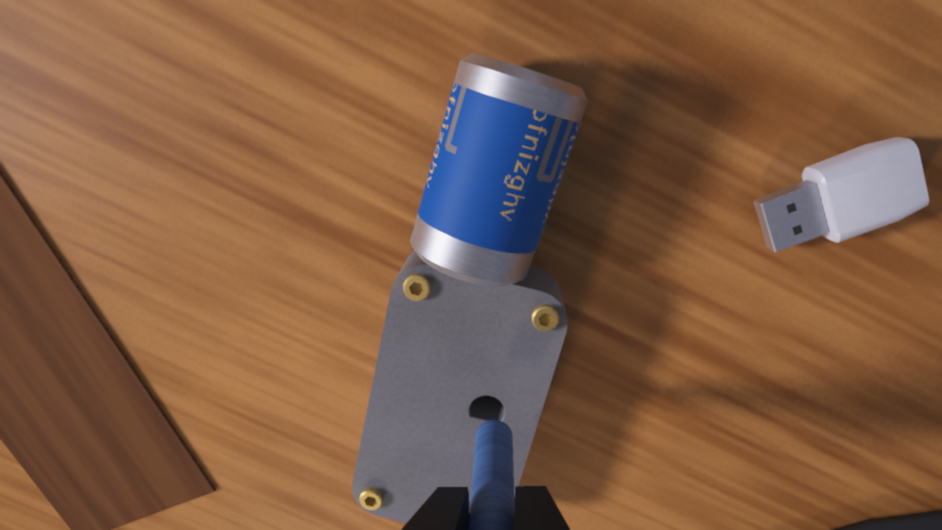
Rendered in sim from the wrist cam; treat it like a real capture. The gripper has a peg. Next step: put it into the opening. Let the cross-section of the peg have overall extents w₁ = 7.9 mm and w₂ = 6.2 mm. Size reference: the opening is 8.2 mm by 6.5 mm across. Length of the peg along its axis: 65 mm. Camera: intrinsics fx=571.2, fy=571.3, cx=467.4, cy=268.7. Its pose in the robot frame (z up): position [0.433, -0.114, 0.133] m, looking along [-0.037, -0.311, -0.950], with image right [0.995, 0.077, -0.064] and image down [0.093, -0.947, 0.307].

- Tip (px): (494, 435)
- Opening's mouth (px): (486, 411)
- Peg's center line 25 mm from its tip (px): (492, 512)
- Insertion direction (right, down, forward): [0.06, -0.31, 0.95]
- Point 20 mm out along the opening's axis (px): (483, 466)
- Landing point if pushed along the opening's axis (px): (495, 414)
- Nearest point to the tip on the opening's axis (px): (485, 432)

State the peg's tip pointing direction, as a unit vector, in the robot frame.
[0.00, -0.04, -1.00]

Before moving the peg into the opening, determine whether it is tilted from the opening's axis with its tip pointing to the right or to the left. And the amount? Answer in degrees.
0°

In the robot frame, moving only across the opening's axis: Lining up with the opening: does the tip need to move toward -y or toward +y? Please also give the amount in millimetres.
+y, 0.4 mm

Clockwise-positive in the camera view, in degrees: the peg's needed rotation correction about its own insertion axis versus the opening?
17°

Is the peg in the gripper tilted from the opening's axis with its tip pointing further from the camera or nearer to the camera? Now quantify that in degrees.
Further, 2°

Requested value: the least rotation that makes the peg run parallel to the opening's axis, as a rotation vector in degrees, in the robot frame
[2, 0, 0]
